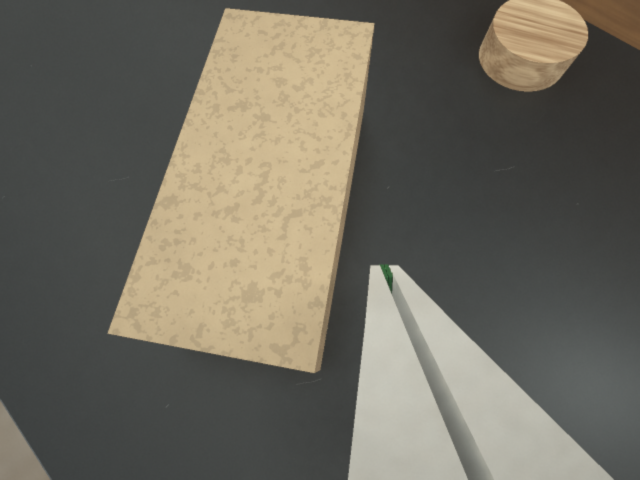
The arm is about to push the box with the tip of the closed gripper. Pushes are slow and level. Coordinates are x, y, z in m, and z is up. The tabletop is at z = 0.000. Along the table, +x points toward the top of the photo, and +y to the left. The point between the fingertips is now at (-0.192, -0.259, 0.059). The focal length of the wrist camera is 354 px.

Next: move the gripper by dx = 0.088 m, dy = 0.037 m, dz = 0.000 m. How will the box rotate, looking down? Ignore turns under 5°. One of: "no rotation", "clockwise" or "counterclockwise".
counterclockwise

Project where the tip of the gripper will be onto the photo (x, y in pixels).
(308, 123)

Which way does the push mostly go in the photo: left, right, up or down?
up

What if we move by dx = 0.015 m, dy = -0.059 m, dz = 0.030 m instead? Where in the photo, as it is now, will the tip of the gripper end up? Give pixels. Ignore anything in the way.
(534, 220)

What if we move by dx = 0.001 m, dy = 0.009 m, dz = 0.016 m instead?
(368, 263)
